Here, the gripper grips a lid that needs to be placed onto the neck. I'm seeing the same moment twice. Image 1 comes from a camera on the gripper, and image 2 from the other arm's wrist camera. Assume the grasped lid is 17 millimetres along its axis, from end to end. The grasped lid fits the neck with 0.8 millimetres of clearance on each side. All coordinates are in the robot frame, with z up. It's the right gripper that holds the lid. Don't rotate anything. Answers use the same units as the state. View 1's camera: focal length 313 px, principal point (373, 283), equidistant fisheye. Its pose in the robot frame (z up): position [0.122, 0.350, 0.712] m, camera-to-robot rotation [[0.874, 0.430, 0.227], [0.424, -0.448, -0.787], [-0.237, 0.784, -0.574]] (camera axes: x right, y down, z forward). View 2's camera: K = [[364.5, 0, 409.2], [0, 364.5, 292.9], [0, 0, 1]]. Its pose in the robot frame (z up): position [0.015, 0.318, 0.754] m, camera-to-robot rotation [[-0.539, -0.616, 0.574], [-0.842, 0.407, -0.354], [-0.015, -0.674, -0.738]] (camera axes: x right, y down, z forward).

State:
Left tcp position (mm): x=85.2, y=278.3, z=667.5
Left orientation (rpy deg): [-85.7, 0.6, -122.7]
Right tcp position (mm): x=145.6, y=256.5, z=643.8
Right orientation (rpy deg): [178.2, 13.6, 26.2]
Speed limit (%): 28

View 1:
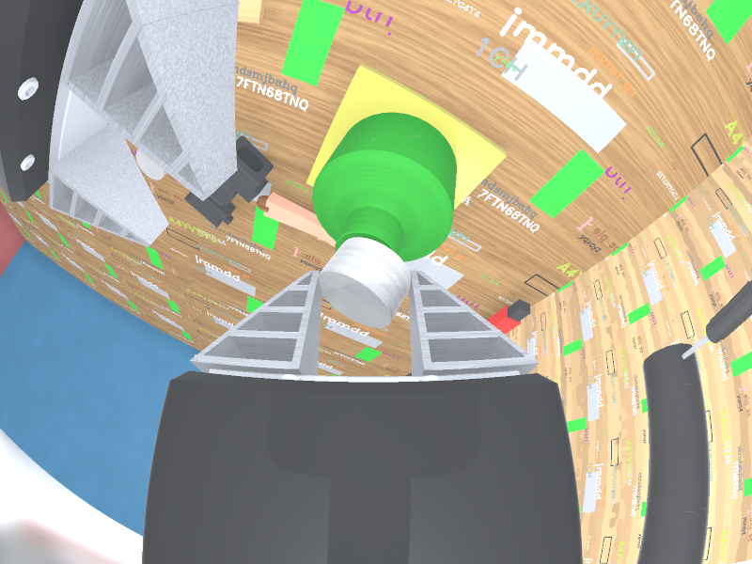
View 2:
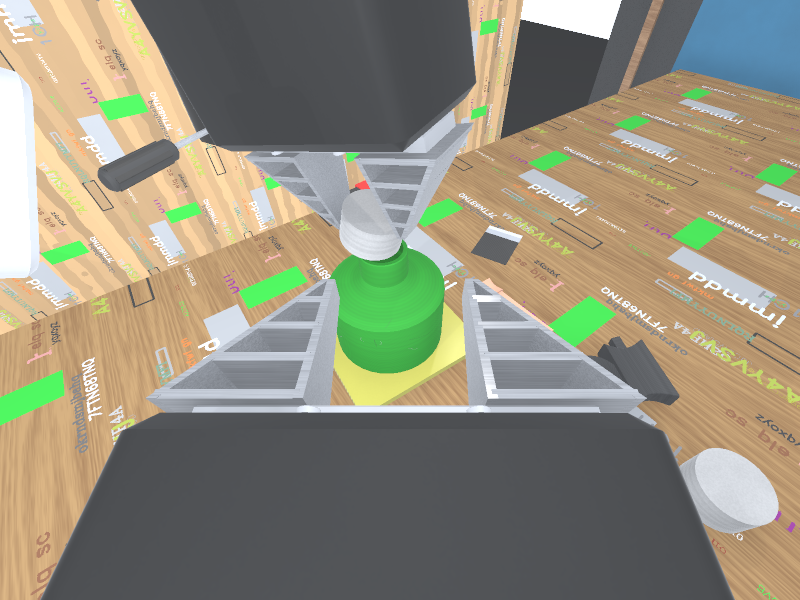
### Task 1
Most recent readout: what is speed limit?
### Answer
28%

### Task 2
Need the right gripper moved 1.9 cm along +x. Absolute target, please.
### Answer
x=164.6, y=256.5, z=643.8
